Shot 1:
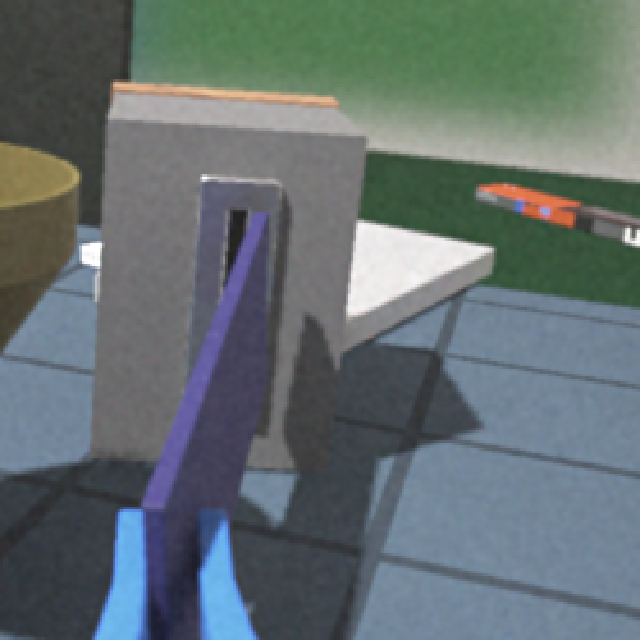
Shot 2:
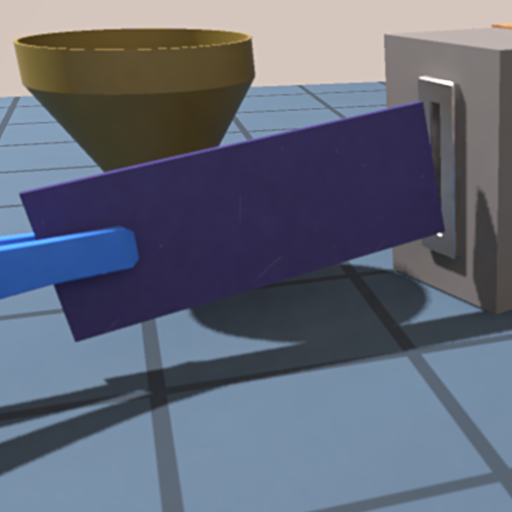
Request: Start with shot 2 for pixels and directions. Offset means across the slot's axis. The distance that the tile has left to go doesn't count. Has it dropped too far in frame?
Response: No
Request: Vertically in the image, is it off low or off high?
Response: High
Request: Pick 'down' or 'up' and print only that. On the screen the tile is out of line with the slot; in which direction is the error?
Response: up
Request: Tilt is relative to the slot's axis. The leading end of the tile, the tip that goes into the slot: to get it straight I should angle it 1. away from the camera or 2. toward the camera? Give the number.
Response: 1
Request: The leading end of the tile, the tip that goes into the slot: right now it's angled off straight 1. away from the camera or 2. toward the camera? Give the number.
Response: 2
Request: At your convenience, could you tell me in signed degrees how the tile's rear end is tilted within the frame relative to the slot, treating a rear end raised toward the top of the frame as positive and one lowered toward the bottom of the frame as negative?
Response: -4°
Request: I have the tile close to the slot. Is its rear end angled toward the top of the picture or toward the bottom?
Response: Bottom
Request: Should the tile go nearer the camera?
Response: No
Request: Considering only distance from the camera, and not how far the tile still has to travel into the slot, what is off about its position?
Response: It is too close to the camera
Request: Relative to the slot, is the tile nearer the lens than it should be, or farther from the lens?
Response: Nearer
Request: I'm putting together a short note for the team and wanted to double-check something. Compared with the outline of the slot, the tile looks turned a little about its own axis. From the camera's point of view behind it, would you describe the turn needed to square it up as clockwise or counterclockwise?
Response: Clockwise
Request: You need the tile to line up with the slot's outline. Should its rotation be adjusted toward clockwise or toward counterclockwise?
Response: It should be adjusted toward clockwise.
